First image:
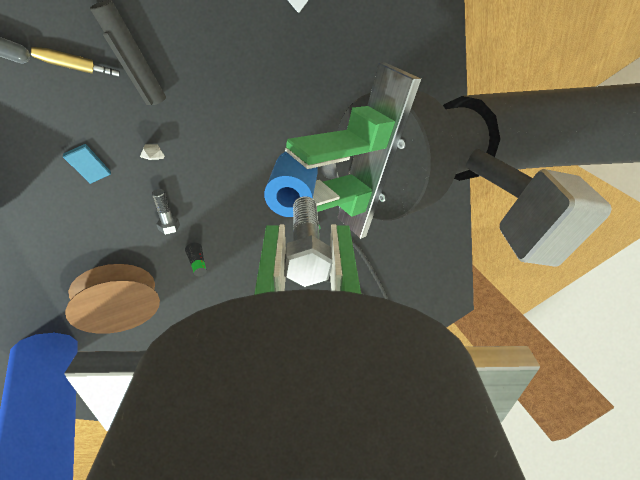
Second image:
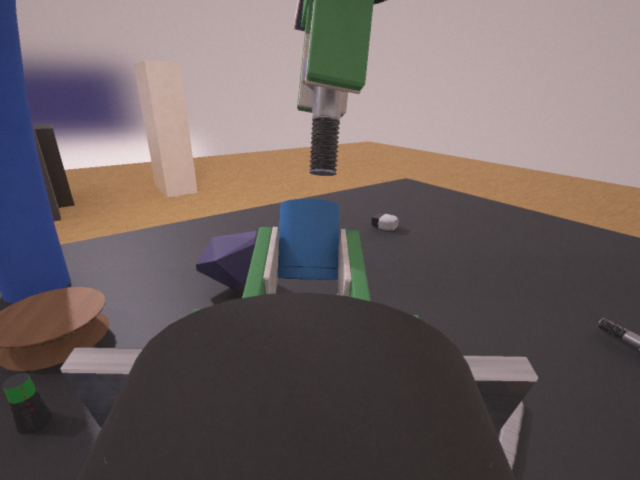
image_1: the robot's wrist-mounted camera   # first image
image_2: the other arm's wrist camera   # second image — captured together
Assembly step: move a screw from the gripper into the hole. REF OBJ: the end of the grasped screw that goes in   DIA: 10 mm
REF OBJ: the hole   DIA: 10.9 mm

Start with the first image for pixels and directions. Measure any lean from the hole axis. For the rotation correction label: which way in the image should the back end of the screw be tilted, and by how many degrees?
Left, 8°
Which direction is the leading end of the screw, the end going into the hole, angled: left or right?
left
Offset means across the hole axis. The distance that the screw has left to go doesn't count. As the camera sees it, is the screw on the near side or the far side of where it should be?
the near side
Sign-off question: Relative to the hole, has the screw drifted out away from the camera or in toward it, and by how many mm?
In toward the camera, 5 mm
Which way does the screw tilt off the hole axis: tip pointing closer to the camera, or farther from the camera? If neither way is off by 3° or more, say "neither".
neither
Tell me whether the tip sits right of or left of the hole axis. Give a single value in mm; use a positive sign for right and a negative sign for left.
8
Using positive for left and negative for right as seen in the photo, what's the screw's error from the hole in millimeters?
-8 mm
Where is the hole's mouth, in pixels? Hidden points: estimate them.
(288, 197)
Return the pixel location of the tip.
(304, 205)
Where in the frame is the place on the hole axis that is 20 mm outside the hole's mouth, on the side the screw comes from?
(280, 224)
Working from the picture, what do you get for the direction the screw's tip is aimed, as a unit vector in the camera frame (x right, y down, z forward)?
[-0.06, -0.64, 0.77]
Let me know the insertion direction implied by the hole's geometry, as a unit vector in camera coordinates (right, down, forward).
[0.08, -0.64, 0.77]
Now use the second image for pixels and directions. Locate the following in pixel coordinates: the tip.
(322, 173)
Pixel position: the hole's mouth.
(310, 205)
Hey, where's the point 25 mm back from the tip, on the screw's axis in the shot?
(327, 101)
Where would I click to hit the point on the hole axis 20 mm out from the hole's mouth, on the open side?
(311, 153)
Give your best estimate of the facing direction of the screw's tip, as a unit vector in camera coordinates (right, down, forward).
[-0.06, 1.00, 0.02]
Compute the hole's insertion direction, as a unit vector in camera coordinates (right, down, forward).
[-0.03, 0.99, -0.12]
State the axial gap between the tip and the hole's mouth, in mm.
10 mm
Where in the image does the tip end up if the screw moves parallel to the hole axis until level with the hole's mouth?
(322, 201)
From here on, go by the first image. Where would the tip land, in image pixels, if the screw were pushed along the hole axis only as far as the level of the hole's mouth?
(307, 193)
